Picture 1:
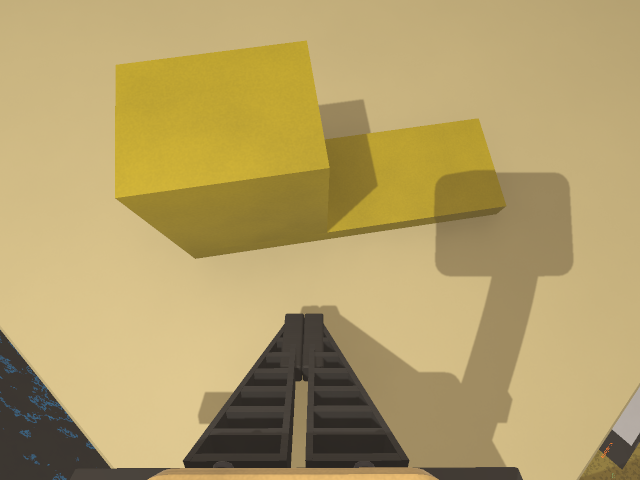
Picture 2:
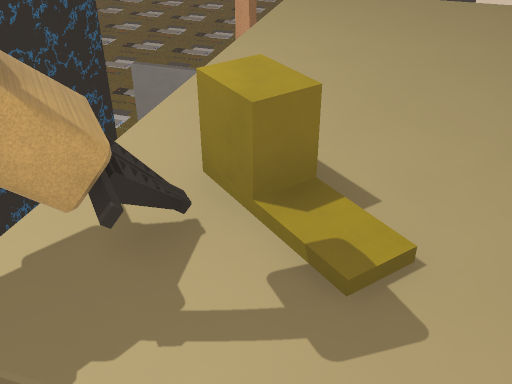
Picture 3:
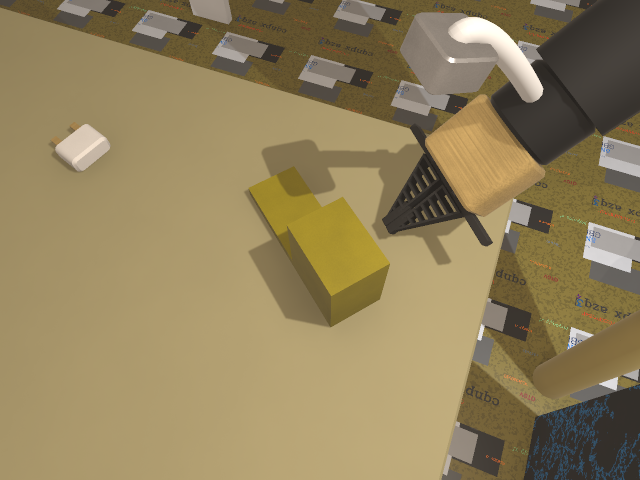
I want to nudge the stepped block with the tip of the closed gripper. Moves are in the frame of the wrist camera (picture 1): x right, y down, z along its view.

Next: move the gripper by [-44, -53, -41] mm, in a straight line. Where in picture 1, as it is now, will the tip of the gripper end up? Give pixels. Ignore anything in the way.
[153, 171]

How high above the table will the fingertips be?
69 mm

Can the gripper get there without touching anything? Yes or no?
No

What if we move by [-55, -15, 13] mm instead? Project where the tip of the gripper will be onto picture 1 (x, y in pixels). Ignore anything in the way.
[181, 279]

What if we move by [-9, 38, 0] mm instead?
[281, 413]
